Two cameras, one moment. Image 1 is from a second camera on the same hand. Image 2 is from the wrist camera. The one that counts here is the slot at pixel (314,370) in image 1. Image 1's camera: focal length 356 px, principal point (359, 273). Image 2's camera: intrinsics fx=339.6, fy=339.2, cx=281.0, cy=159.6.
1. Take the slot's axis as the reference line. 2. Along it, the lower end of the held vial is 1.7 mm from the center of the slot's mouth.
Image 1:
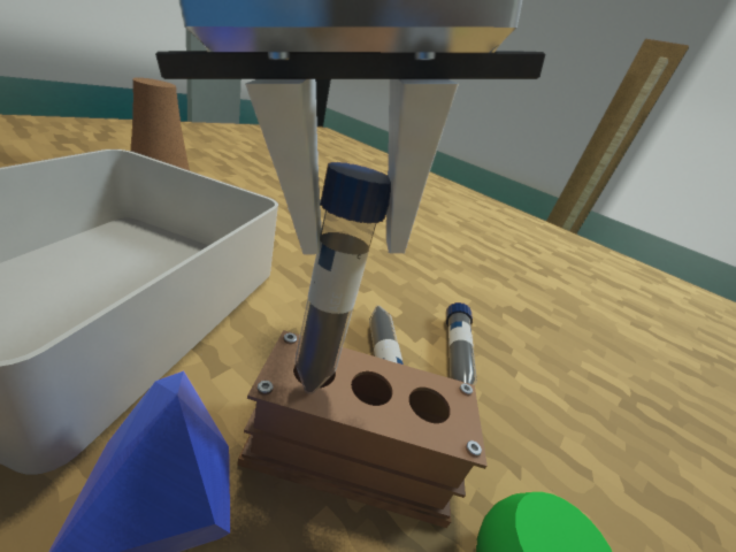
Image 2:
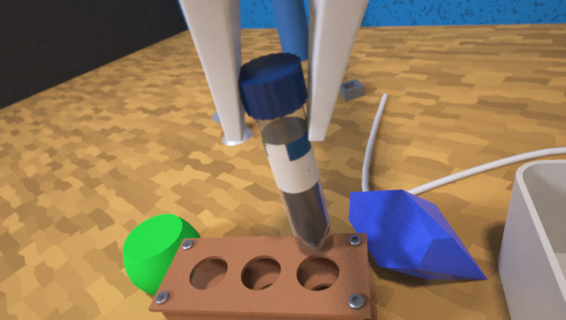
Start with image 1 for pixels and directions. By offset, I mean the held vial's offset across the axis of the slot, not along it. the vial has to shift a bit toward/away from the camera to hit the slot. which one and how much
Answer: away, 13 mm

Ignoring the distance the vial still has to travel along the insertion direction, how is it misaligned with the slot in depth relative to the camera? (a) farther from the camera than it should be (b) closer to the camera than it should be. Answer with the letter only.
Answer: b

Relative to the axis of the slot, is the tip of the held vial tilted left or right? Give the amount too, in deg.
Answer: 0°
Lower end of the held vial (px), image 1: (309, 390)
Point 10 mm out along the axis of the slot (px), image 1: (318, 355)
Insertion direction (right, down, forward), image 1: [-0.22, 0.83, 0.51]
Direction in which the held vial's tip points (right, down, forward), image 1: [-0.23, 0.87, 0.44]
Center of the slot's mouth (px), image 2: (317, 271)
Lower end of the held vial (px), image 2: (317, 247)
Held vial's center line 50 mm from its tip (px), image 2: (296, 172)
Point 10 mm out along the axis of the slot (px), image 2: (313, 257)
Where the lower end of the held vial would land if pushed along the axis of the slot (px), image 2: (317, 249)
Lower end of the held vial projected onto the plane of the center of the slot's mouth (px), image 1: (309, 392)
